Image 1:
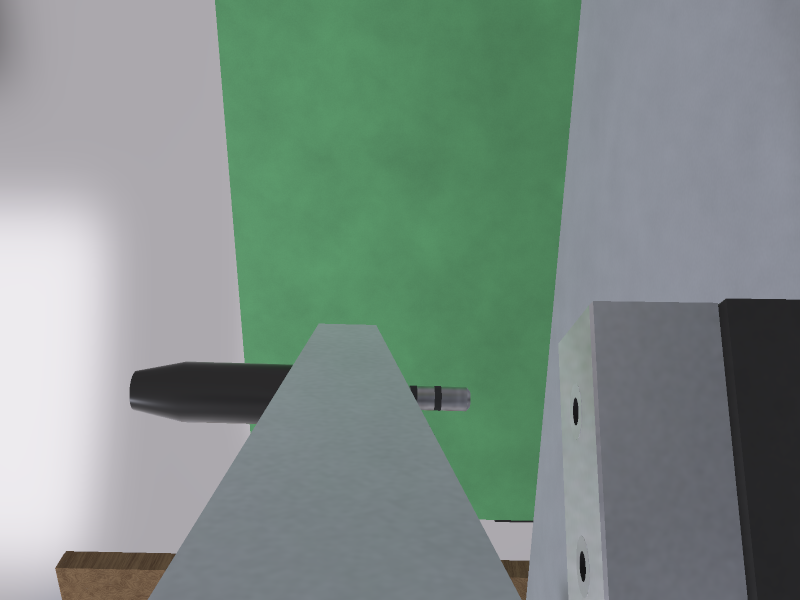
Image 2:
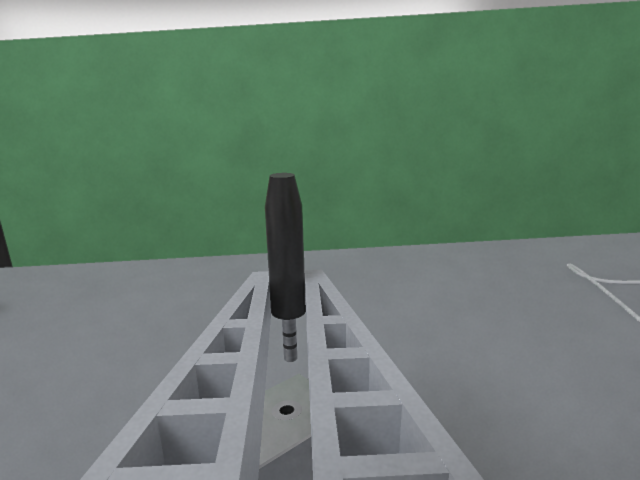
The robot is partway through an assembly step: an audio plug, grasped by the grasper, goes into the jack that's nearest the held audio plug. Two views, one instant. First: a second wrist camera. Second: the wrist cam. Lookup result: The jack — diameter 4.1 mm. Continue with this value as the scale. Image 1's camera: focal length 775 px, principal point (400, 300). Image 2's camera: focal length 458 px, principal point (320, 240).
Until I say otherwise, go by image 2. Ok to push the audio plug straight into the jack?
No. Tilt the audio plug's rear end 3 degrees away from the viewer, pivoting on its tip. Move the audio plug 2.2 mm to the left and 1.2 mm away from the viewer. Then push it straight in.
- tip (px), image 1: (469, 399)
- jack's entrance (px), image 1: (575, 411)
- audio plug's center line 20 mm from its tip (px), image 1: (331, 395)
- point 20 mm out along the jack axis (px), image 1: (439, 409)
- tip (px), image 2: (290, 359)
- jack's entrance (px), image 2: (286, 410)
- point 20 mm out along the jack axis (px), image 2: (280, 343)
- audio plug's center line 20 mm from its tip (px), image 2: (287, 289)
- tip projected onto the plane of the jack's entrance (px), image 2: (295, 411)
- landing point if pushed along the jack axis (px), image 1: (578, 401)
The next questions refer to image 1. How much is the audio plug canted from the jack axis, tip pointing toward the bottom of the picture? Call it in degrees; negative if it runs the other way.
1
